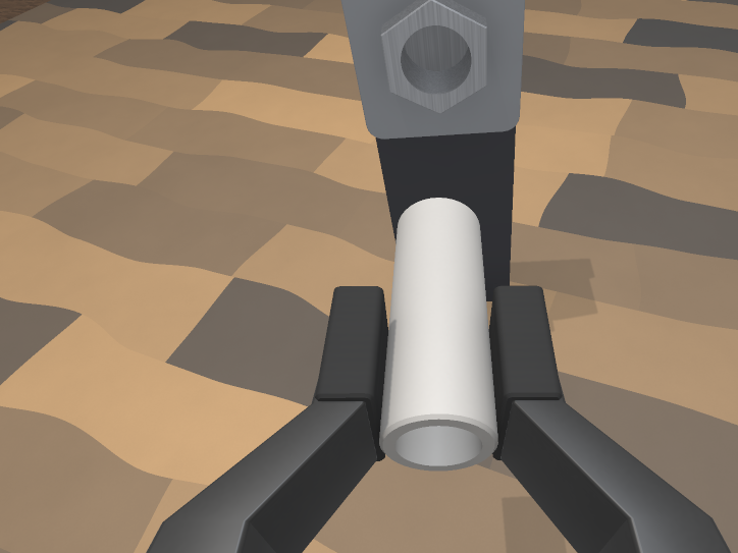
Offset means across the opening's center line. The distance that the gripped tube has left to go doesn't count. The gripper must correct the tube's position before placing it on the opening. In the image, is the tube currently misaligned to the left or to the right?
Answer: To the right
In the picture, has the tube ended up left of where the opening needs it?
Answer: No
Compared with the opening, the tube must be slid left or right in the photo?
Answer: Left
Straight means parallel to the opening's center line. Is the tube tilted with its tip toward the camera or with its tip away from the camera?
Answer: It's tilted 2° with its tip away from the camera.
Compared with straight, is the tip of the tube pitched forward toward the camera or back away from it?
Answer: The tip is pitched back away from the camera.
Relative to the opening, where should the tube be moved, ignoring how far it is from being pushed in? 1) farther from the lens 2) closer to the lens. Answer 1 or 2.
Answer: 2
